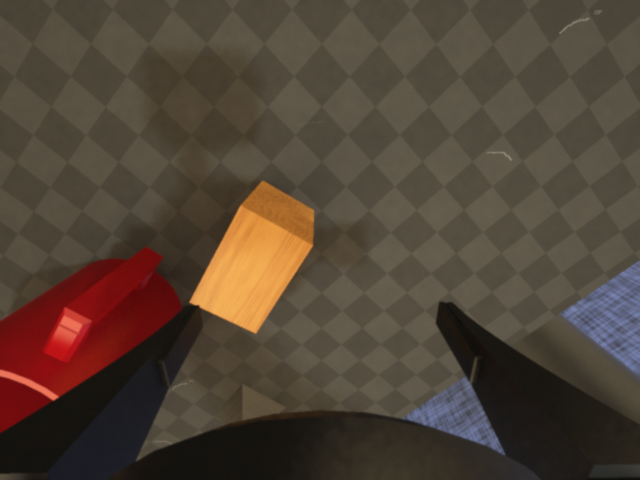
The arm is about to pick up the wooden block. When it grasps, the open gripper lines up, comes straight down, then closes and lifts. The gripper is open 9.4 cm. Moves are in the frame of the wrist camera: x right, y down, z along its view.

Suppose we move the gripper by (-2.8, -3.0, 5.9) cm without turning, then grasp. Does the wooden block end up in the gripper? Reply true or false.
true
